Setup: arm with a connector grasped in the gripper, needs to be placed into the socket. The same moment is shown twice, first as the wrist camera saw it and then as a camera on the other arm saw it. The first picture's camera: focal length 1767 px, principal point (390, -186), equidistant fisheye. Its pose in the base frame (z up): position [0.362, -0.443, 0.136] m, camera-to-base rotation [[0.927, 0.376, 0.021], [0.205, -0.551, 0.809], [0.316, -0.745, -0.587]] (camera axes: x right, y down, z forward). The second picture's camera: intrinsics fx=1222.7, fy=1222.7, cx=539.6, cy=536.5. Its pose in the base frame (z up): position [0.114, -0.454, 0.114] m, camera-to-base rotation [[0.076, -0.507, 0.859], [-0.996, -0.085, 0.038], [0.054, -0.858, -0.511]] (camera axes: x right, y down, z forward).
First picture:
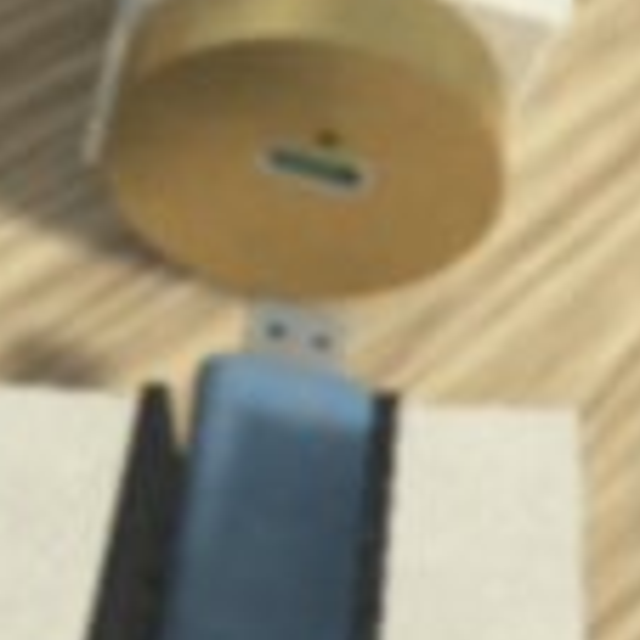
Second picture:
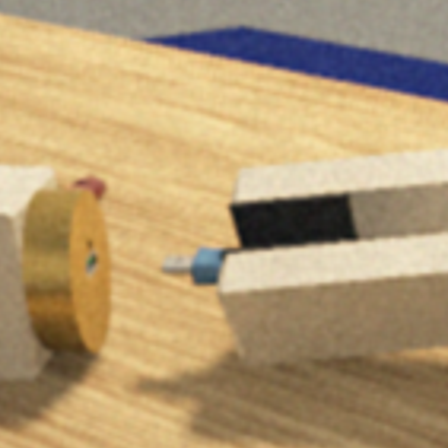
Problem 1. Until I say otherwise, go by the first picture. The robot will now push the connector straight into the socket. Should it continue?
Yes. It's lined up and straight, so slide it straight in.
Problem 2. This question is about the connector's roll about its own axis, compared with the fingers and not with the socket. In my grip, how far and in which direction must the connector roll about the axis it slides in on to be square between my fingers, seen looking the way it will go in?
20° counterclockwise
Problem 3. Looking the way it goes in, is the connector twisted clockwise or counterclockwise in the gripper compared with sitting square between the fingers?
It's twisted clockwise in the gripper.
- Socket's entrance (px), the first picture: (313, 167)
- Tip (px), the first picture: (298, 312)
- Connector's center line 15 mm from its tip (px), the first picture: (281, 467)
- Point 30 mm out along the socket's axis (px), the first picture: (281, 458)
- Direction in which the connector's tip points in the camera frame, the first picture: [0.05, -0.60, 0.80]
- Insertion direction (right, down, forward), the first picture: [0.05, -0.60, 0.80]
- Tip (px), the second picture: (164, 265)
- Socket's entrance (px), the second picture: (91, 263)
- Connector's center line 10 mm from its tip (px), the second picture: (209, 266)
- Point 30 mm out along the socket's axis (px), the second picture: (229, 266)
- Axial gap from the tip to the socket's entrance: 15.7 mm
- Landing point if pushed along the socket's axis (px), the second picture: (91, 263)
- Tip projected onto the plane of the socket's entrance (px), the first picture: (314, 168)
